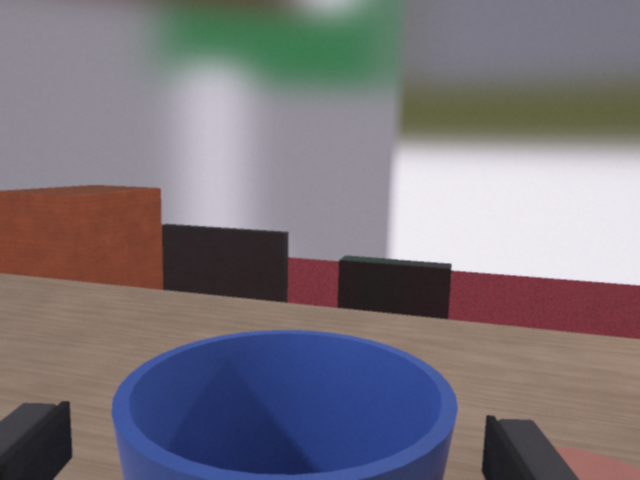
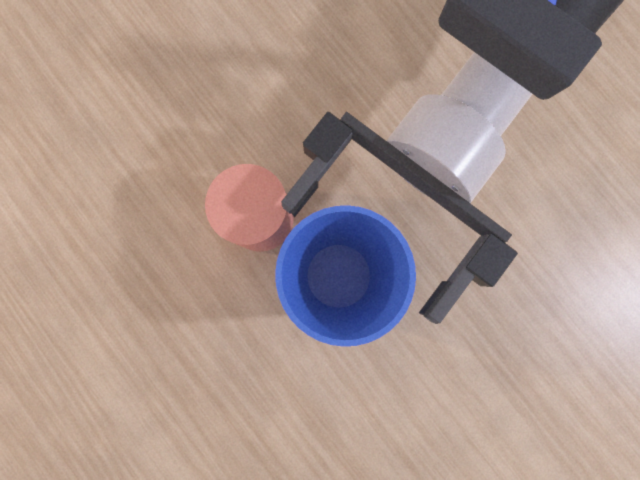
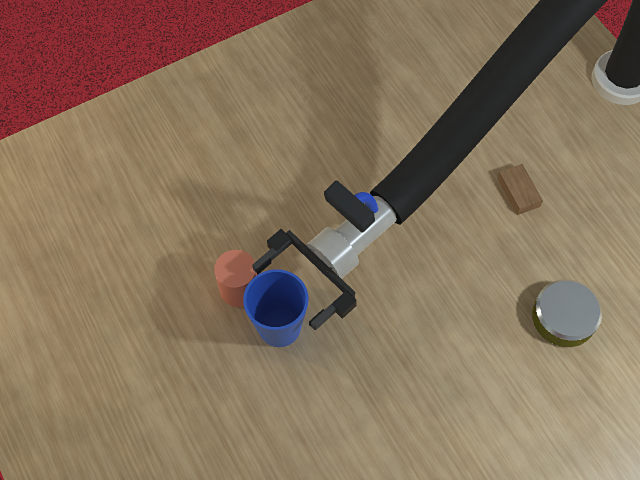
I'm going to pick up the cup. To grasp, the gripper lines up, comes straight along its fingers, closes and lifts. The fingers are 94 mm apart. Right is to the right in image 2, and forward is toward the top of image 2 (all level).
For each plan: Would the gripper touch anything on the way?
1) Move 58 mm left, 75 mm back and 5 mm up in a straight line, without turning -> Yes
